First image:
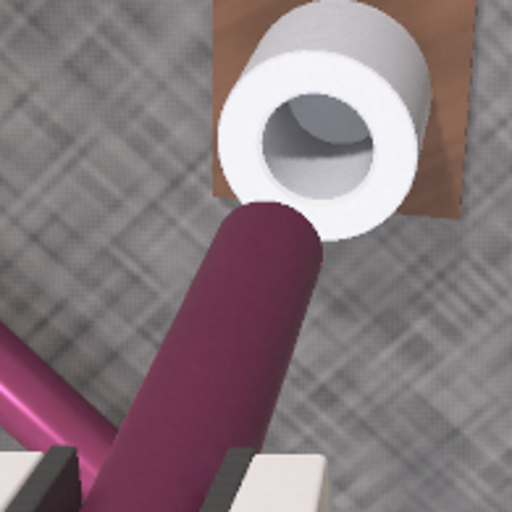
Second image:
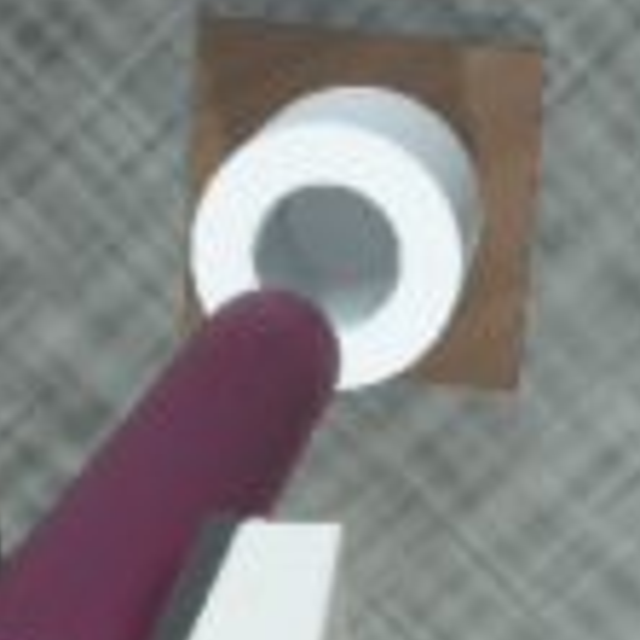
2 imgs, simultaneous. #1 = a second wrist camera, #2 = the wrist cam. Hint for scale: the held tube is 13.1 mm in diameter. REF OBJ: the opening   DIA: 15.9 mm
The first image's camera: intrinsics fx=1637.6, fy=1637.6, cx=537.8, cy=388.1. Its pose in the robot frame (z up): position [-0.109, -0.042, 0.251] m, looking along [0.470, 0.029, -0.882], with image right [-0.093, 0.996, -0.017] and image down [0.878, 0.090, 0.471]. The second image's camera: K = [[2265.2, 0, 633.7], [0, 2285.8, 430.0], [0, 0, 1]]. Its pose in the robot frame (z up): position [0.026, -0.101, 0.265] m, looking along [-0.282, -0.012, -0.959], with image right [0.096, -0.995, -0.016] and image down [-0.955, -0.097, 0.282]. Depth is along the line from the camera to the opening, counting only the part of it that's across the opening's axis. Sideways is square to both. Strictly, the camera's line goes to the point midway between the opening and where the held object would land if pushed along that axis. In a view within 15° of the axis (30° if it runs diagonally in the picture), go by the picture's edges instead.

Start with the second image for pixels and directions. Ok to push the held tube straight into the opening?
Yes. It's lined up and straight, so slide it straight in.
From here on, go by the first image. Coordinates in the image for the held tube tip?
(269, 251)
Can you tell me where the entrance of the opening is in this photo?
(317, 149)
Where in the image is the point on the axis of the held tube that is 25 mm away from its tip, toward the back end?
(231, 343)
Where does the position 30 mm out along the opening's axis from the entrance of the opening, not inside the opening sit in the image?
(284, 230)
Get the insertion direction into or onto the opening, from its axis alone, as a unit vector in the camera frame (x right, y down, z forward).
[0.02, -0.47, 0.88]
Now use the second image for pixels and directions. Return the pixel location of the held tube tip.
(269, 359)
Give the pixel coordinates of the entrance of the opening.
(325, 258)
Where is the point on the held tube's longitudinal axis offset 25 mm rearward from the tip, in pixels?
(215, 440)
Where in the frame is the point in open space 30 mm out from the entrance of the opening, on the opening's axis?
(278, 327)
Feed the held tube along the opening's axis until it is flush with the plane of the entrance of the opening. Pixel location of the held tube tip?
(331, 266)
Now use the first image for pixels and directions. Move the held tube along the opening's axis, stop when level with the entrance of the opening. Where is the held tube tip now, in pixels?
(312, 143)
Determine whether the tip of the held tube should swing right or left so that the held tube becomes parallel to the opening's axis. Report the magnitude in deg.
0.0°
